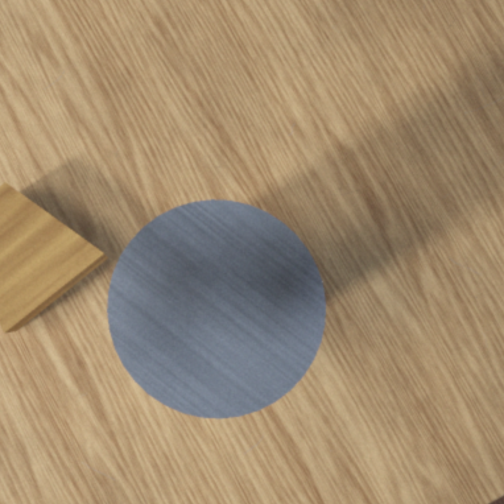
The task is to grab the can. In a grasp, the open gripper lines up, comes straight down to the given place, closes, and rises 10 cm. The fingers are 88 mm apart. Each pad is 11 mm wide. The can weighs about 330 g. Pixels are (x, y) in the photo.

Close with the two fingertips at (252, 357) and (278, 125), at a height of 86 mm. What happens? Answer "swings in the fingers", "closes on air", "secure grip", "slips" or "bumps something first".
bumps something first
